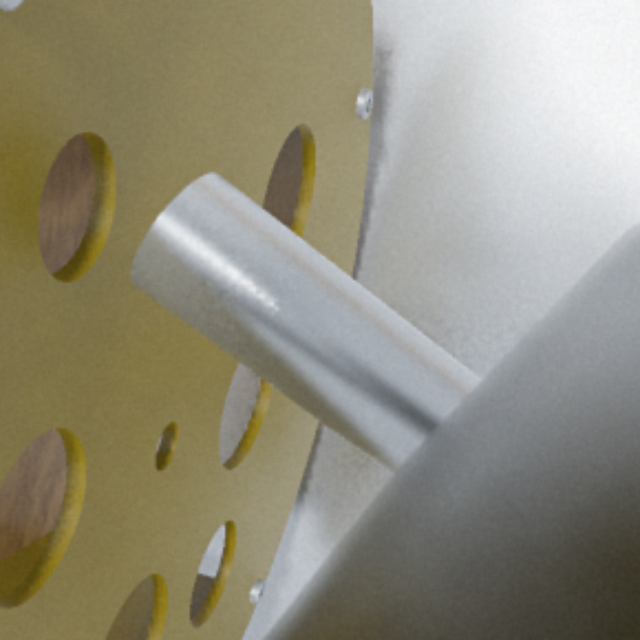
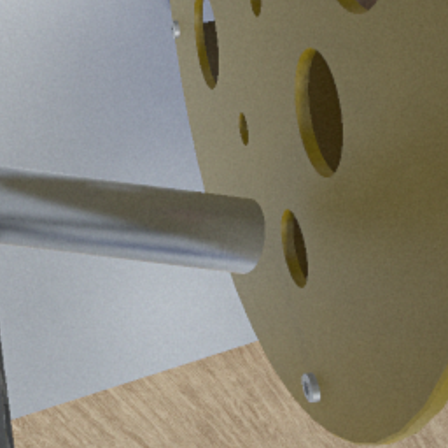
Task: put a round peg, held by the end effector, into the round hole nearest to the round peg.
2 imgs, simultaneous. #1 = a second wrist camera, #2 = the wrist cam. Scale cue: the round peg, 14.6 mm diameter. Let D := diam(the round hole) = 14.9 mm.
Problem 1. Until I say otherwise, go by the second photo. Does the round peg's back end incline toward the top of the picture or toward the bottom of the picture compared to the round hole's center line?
Up

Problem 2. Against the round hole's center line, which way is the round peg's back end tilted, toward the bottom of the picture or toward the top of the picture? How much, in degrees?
13° up

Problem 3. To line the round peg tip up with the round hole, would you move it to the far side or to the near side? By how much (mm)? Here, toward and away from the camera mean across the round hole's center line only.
3 mm to the near side

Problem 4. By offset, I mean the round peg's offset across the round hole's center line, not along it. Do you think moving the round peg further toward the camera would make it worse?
No

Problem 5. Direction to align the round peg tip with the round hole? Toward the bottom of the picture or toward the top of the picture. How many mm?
3 mm down

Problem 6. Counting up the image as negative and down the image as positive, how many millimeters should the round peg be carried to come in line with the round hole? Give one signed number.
+3 mm

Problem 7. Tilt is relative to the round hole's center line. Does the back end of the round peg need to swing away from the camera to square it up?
Yes

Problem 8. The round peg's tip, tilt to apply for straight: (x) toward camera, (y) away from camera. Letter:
x

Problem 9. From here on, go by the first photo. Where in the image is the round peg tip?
[177, 230]

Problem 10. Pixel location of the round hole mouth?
[79, 208]

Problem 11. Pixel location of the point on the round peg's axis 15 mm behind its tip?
[300, 323]

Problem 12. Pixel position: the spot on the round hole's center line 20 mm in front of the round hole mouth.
[281, 276]

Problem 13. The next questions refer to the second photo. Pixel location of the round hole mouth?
[293, 248]

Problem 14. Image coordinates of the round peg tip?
[245, 235]

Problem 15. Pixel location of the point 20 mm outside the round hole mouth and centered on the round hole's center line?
[185, 261]

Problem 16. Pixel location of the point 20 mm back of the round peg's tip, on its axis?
[146, 223]

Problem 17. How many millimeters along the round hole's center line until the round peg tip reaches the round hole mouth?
8 mm

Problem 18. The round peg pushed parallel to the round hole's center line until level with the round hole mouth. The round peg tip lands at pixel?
[285, 230]

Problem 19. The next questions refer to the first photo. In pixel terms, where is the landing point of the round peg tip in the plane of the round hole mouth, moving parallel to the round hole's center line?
[102, 205]

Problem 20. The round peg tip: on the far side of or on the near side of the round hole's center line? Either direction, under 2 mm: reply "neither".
Far side

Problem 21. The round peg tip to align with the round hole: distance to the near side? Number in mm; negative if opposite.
5
